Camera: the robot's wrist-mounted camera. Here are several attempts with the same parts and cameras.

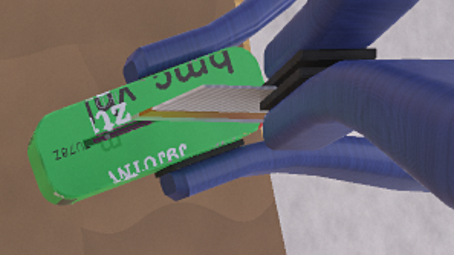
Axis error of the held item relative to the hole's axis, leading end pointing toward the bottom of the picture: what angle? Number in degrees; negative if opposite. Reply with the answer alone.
-3
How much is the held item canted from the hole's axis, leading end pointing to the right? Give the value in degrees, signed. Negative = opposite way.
-7
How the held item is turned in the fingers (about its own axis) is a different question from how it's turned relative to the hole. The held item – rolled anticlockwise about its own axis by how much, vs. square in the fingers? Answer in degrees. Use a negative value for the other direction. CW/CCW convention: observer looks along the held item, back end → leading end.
+1
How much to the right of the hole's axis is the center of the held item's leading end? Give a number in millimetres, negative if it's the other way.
+5.6
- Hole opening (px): [155, 117]

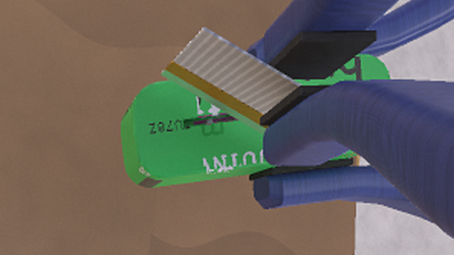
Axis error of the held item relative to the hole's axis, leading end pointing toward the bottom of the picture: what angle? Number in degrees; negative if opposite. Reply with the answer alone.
-3
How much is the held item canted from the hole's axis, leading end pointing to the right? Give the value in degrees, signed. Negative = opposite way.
-1
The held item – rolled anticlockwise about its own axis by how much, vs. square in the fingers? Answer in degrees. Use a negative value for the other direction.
-29
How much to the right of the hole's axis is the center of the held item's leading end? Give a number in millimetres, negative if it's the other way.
-7.0
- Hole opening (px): [265, 111]

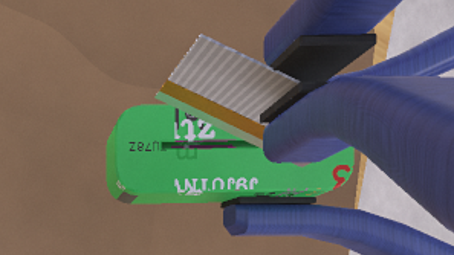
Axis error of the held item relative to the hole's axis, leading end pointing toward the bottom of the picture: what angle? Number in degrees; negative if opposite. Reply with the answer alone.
+1
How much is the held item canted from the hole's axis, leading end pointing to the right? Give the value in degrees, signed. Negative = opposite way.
-2
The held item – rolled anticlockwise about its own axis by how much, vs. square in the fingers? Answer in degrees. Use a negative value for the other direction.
-25
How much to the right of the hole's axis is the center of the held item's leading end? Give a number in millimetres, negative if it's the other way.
-5.6
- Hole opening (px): [237, 143]

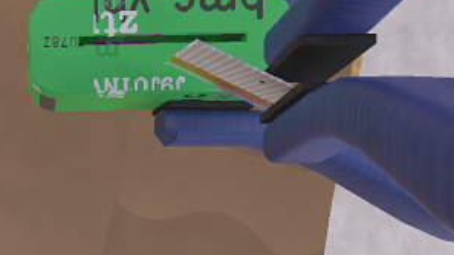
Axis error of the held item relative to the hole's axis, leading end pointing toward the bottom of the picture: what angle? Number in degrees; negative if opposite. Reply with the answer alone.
-8
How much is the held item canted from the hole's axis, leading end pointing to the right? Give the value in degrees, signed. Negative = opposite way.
+1
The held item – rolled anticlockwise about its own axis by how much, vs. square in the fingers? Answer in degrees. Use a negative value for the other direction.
-25
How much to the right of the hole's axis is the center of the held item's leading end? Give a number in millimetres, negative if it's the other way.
+13.4
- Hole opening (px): [162, 38]

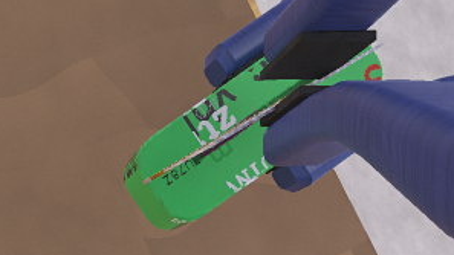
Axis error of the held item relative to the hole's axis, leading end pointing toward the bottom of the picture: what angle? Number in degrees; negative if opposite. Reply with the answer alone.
+1
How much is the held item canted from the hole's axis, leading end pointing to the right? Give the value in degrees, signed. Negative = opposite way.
-9
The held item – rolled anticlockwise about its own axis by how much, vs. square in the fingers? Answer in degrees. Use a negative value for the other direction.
+30
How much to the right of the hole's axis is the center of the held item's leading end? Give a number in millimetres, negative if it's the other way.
-9.9
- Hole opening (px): [261, 112]

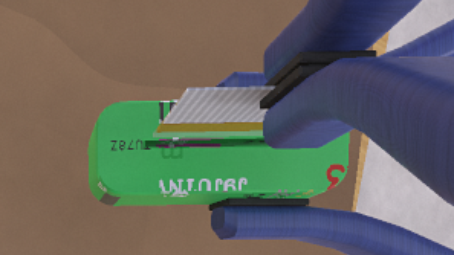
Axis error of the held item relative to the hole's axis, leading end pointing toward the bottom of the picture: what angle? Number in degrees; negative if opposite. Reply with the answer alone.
0
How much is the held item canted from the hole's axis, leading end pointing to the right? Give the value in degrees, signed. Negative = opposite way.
0
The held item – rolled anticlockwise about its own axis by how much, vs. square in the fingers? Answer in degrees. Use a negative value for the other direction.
0
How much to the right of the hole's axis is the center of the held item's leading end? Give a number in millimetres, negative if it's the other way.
0.0
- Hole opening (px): [225, 142]

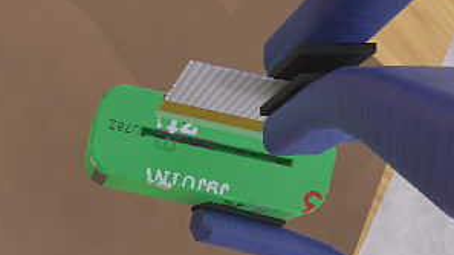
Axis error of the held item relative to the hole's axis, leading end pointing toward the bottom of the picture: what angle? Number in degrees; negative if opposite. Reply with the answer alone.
0
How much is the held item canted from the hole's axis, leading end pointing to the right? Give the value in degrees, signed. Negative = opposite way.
0
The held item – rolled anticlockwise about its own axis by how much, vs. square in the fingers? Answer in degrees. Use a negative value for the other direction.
-13
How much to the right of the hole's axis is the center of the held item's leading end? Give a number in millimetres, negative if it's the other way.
0.0
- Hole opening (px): [217, 146]
